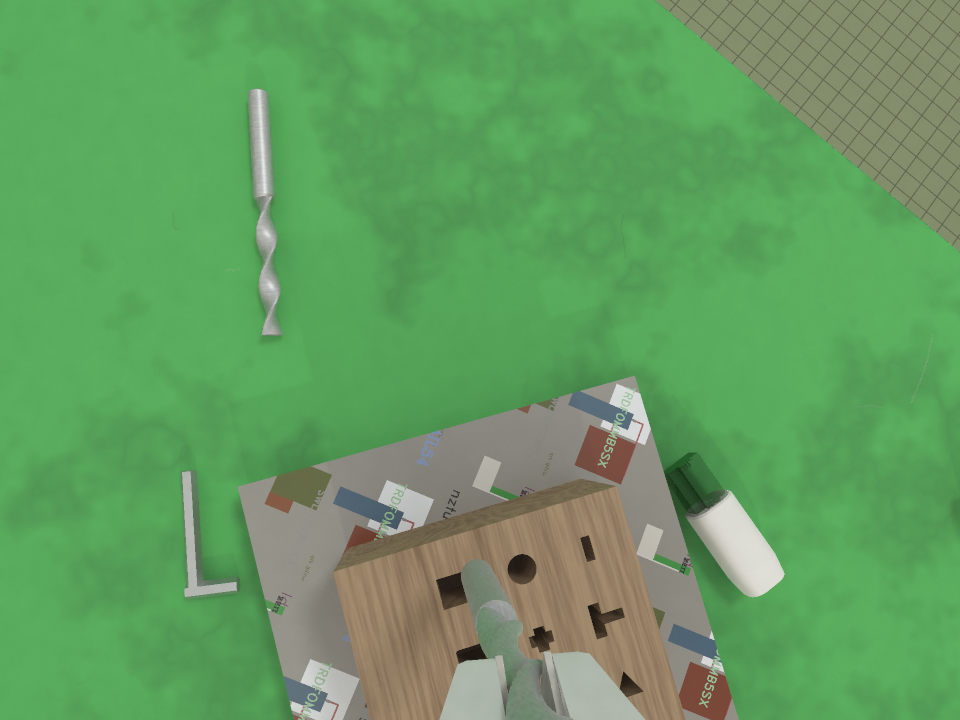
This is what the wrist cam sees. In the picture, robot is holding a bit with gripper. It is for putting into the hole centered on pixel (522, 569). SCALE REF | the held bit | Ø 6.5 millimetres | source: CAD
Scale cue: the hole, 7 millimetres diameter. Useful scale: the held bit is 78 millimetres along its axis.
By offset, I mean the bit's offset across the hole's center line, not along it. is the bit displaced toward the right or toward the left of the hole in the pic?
toward the left
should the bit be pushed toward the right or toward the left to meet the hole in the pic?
toward the right
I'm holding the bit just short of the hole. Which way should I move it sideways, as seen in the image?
Right.
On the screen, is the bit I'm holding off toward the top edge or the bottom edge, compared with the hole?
top
